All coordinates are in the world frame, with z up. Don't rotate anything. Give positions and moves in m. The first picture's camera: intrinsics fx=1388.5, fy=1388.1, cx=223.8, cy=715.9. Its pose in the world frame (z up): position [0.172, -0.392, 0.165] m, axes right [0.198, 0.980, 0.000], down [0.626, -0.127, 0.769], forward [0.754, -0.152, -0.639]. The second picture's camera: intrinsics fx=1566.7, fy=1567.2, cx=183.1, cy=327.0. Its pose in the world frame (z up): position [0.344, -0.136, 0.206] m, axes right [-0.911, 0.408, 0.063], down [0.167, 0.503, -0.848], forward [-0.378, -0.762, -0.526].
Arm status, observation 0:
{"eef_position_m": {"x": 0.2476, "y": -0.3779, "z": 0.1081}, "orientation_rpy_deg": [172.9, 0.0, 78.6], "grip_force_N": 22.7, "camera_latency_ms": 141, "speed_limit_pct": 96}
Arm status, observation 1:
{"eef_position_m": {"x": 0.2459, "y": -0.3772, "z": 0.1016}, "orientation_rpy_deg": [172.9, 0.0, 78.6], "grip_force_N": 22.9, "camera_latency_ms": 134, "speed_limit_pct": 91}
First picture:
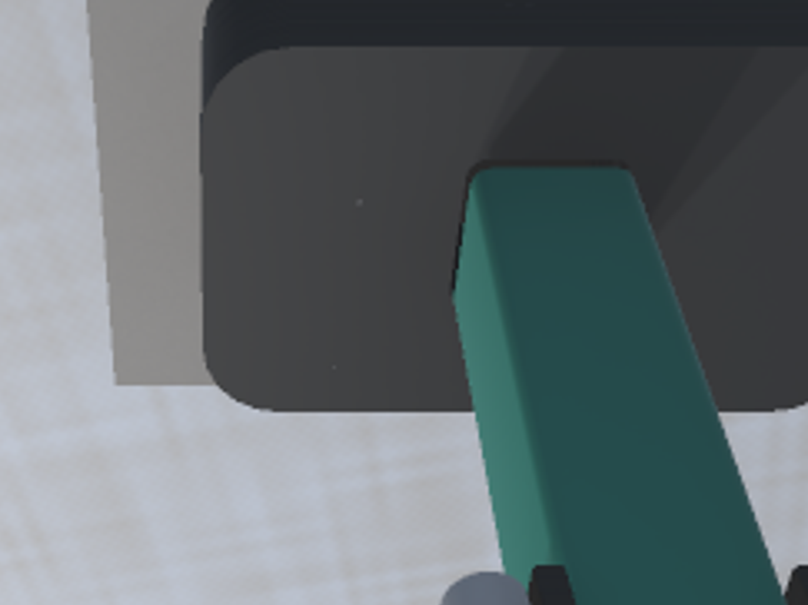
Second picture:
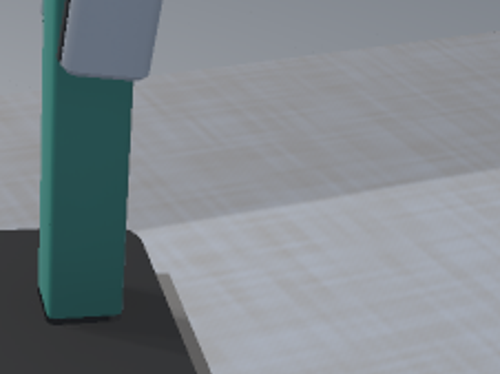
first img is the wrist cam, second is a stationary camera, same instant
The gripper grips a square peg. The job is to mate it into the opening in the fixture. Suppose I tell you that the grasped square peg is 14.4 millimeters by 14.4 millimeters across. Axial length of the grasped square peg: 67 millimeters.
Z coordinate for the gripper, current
0.1016 m
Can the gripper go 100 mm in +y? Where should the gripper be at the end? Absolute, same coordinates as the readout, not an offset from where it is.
{"x": 0.2459, "y": -0.2772, "z": 0.1016}
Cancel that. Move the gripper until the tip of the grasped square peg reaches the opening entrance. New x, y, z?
{"x": 0.2459, "y": -0.3773, "z": 0.1002}
